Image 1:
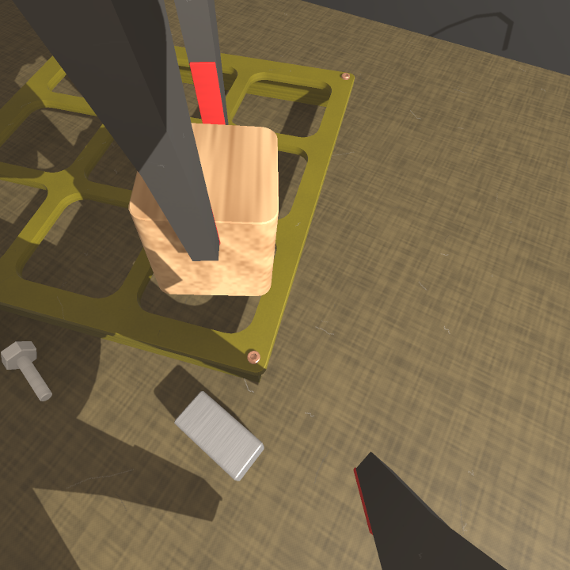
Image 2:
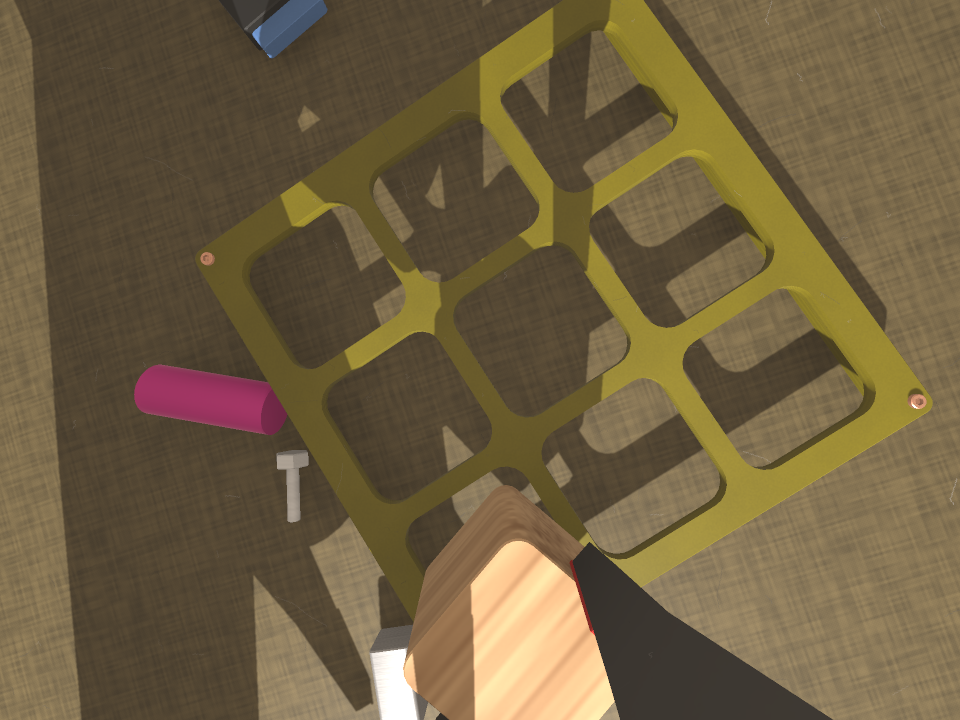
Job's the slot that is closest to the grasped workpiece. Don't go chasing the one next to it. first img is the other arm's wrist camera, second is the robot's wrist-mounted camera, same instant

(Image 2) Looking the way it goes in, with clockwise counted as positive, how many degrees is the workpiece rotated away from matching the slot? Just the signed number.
-17

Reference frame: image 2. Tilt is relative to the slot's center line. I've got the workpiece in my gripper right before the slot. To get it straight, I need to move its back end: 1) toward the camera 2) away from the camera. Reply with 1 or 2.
1

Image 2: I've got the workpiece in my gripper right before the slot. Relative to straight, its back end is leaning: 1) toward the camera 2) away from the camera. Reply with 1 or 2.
2

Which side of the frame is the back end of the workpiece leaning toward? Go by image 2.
Right

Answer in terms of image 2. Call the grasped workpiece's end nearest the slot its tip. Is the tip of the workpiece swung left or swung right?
It's swung left.

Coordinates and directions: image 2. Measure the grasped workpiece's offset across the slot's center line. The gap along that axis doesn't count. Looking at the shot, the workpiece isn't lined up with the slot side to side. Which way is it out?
Right

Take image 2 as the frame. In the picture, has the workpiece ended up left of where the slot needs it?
No
